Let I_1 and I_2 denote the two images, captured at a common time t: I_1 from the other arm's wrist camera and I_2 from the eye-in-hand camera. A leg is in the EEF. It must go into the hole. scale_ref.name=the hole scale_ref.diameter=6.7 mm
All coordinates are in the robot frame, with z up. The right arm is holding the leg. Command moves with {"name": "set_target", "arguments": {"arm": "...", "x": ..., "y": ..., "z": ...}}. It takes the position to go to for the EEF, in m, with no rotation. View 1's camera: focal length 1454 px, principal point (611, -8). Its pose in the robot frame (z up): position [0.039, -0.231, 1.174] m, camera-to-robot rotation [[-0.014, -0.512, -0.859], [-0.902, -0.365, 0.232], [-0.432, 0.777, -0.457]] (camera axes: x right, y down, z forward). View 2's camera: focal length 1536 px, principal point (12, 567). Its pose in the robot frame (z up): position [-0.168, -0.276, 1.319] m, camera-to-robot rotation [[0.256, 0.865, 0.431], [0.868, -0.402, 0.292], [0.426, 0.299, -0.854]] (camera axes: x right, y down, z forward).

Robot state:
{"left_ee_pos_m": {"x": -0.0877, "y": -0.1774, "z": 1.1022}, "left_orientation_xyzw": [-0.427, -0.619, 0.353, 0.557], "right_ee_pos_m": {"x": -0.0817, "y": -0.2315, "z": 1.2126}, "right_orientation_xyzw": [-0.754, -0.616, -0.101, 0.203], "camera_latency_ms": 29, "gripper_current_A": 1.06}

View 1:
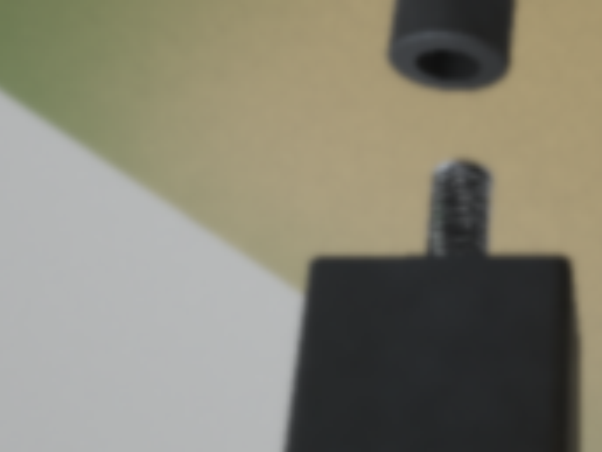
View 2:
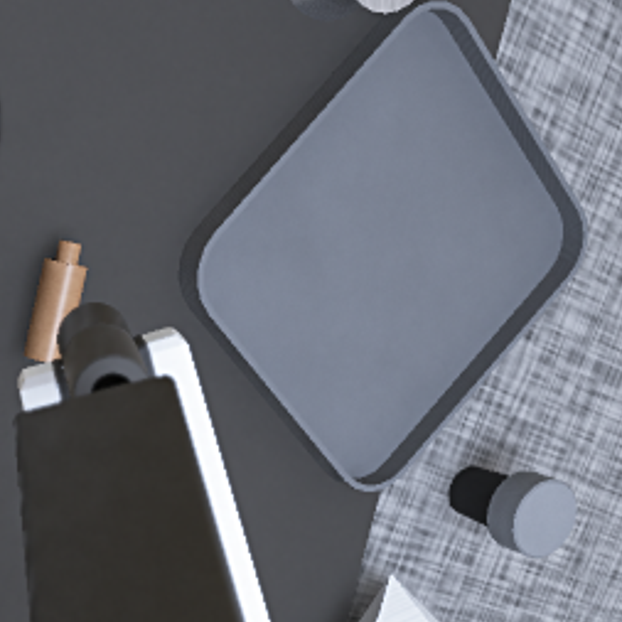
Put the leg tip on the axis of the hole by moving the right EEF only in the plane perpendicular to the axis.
{"name": "set_target", "arguments": {"arm": "right", "x": -0.0809, "y": -0.2292, "z": 1.2136}}
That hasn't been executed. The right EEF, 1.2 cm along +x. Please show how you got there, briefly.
Now at {"x": -0.0817, "y": -0.2315, "z": 1.2126}
Move by {"x": 0.0120, "y": 0.0000, "z": 0.0000}
x: -0.0817 + 0.0120 = -0.0697
y: -0.2315 + 0.0000 = -0.2315
z: 1.2126 + 0.0000 = 1.2126
Final answer: {"name": "set_target", "arguments": {"arm": "right", "x": -0.0697, "y": -0.2315, "z": 1.2126}}
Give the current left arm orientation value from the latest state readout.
[-0.427, -0.619, 0.353, 0.557]
